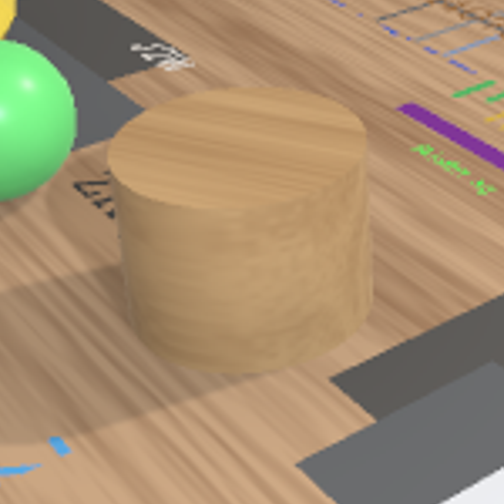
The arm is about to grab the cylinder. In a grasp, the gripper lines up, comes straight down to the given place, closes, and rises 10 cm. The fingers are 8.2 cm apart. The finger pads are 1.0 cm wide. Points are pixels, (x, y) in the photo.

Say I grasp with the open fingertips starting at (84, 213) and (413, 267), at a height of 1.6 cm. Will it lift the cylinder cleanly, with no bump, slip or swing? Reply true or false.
true
